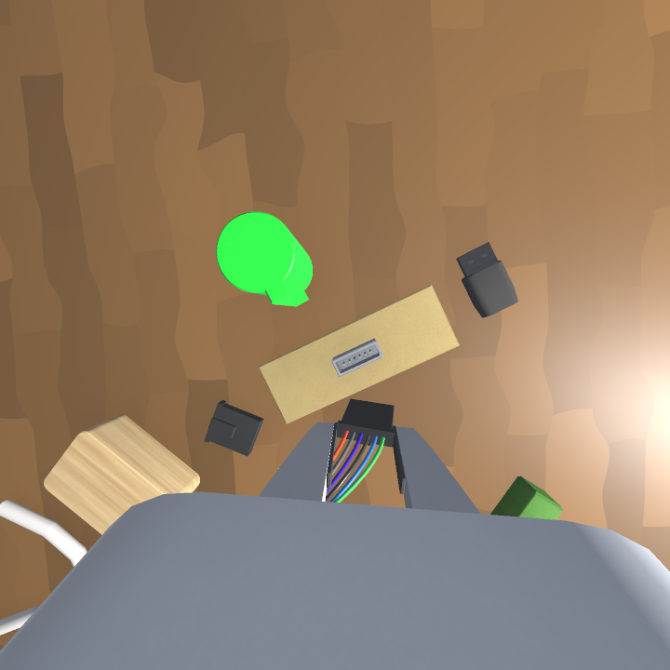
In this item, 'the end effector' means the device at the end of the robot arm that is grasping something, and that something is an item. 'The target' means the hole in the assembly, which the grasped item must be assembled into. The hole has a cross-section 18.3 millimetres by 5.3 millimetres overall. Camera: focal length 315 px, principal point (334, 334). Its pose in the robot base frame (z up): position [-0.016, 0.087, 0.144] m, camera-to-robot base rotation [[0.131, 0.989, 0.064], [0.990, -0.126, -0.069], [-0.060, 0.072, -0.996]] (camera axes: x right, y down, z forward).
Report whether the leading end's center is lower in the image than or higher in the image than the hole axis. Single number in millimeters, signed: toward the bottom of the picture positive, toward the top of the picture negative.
19

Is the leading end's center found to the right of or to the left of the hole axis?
right

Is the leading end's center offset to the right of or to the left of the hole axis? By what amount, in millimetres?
6 mm right

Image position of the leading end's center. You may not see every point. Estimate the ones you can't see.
(371, 407)

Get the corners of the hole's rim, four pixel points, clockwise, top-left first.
(335, 362), (374, 343), (380, 355), (340, 373)

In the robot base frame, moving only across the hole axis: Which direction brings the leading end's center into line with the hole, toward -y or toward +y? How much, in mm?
3 mm -y

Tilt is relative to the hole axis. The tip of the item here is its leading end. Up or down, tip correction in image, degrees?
Down 8°

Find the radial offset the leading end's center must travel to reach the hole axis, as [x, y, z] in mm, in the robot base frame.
[-19.7, -3.2, 0.0]

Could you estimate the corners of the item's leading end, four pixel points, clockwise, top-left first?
(350, 398), (394, 405), (393, 416), (349, 409)

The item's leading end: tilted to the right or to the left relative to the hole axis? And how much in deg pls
9° right

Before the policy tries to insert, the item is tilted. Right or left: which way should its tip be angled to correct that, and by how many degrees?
Left, 9 degrees

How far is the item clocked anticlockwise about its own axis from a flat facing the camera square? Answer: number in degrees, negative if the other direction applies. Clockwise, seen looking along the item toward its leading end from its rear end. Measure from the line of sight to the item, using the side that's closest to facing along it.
7

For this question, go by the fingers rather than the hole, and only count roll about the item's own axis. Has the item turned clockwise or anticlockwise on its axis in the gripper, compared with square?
clockwise

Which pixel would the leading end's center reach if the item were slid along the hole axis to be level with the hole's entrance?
(370, 404)

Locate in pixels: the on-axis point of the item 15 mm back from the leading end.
(367, 425)

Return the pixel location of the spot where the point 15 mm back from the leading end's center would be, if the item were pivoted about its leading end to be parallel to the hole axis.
(373, 419)

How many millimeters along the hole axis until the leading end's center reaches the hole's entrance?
Can't tell exactly from nearly end-on: roughly 0 to 6 mm. A side view would settle it.

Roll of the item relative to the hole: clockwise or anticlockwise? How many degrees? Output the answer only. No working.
31° clockwise

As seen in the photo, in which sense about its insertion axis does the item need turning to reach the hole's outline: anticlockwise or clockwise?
anticlockwise

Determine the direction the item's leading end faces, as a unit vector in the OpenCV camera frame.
[0.22, -0.22, 0.95]

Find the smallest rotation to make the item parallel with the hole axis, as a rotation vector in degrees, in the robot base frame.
[-10, -7, 0]

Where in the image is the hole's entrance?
(357, 358)

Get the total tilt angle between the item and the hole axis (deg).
13
